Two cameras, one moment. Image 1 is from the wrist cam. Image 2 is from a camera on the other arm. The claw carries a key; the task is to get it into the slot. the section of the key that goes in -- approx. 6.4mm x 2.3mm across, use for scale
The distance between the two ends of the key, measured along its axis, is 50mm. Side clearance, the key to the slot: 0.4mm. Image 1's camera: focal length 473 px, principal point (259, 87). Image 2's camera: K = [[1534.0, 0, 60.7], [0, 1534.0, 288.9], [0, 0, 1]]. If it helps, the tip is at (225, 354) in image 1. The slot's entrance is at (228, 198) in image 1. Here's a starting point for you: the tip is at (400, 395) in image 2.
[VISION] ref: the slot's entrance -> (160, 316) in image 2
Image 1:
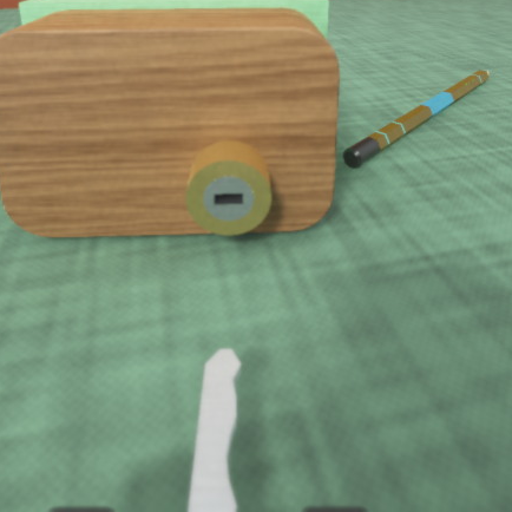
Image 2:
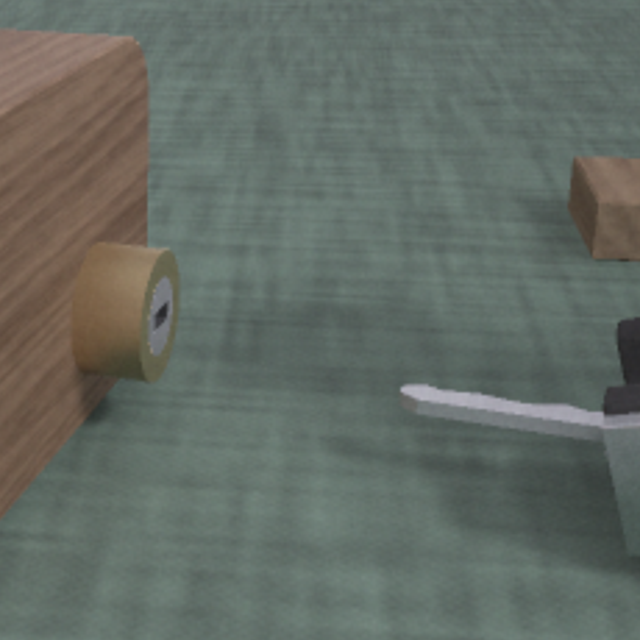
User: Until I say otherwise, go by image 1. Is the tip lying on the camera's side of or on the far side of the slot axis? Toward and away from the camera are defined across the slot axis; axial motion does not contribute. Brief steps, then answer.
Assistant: Image 1: tip at (225, 354), slot at (228, 198)
Image 2: tip at (400, 395), slot at (160, 316)
Let g be the gap along the axis, d the offset away from image 1's camera, and s the offset to the right in image 1
s ≈ 0.9 mm
In image 1 it looks 26.4 mm out along the axis: 0.52 g + 0.85 d - 0.01 s = 26.4
In image 2 it looks 37.1 mm out along the axis: 0.96 g + 0.09 d + 0.26 s = 37.1
Solving: g = 37.6 mm, d = 8.0 mm
=> far side

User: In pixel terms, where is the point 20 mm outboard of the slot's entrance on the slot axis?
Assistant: (225, 251)

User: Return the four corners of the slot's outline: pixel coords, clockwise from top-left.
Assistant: (213, 193), (243, 193), (243, 203), (214, 204)

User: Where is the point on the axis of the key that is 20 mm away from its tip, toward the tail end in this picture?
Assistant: (216, 479)

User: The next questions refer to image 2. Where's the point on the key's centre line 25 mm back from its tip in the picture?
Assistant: (574, 421)

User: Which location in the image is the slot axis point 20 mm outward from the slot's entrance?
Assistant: (286, 332)

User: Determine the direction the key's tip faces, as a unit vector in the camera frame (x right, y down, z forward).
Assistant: [-0.93, -0.12, 0.36]

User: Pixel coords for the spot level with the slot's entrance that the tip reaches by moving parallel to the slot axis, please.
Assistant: (160, 363)

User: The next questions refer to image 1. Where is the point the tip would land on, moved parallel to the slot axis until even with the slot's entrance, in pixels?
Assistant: (231, 227)
